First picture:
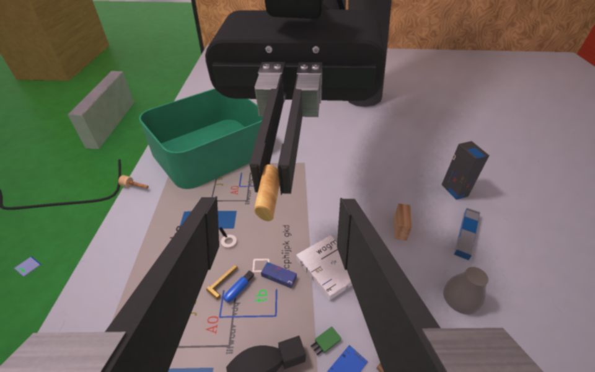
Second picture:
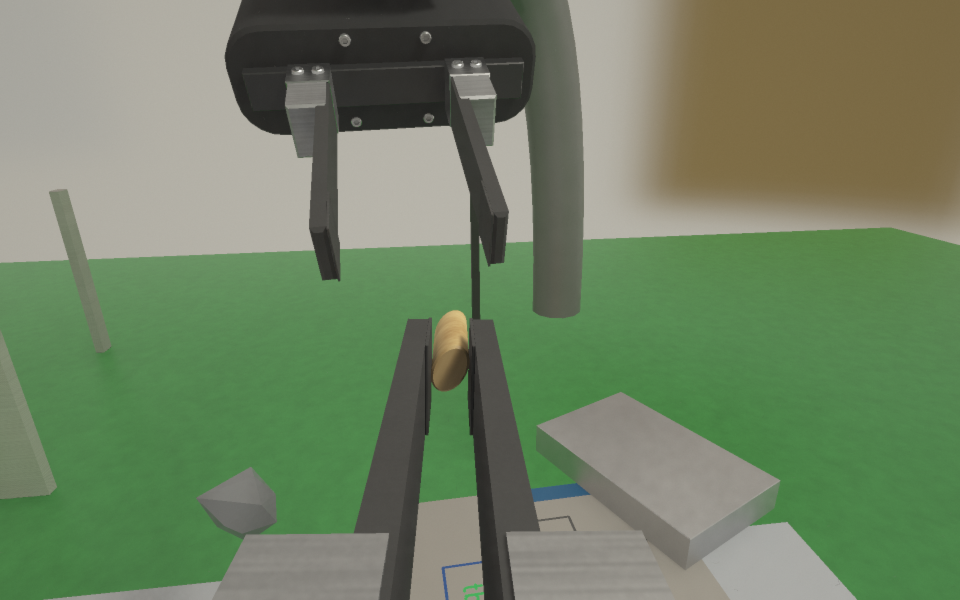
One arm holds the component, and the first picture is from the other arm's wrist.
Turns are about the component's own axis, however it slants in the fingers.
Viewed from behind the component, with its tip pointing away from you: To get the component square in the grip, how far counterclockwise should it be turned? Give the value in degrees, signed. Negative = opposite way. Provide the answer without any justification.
+24.8
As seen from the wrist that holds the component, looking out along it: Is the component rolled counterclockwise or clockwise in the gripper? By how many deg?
clockwise, 24.8°
